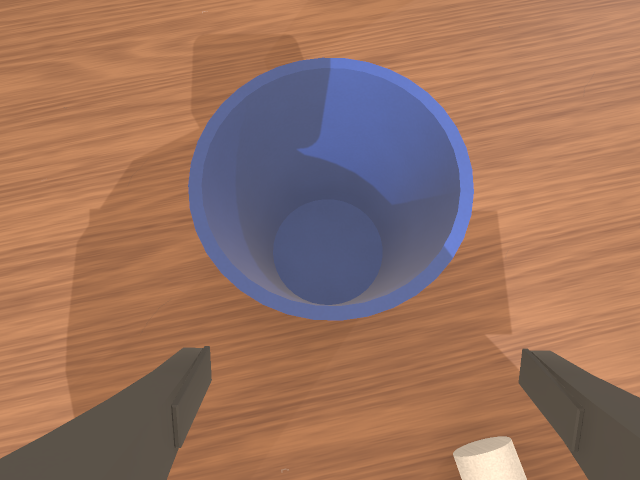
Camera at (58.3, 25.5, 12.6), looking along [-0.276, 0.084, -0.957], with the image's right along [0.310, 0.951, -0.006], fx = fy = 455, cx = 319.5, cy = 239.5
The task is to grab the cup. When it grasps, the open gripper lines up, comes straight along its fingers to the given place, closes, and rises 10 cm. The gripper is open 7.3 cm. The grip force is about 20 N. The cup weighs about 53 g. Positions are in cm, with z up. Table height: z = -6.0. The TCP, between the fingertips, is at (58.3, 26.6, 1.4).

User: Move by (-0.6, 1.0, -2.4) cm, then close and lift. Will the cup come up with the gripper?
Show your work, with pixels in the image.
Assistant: Open fingertips: (259, 334) and (508, 336)
Their height above the table: 5.0 cm
Way in: clear.
Between the pads: nothing. They close 0.1 cm to the side of it.
Answer: No.

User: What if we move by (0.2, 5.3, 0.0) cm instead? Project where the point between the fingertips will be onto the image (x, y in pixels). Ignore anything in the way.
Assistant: (572, 301)

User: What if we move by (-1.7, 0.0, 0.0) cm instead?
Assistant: (341, 294)
